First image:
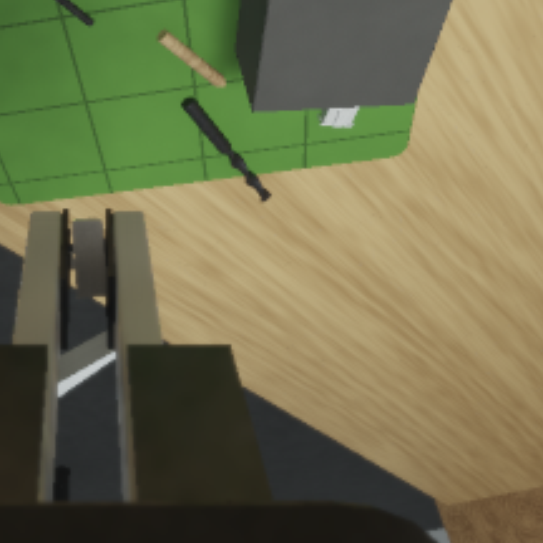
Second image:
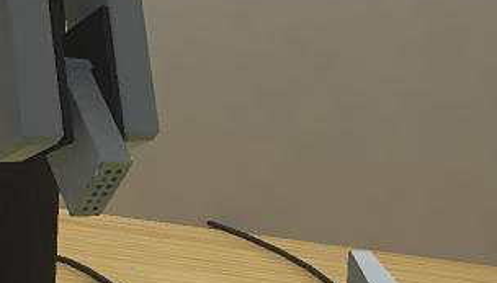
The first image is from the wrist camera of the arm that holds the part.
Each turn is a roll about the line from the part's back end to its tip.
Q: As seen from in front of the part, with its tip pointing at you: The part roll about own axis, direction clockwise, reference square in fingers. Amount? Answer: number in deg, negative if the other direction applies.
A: 5
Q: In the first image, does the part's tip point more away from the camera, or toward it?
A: away
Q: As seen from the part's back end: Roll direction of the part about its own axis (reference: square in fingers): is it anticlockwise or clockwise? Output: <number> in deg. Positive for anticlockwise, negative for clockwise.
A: 5
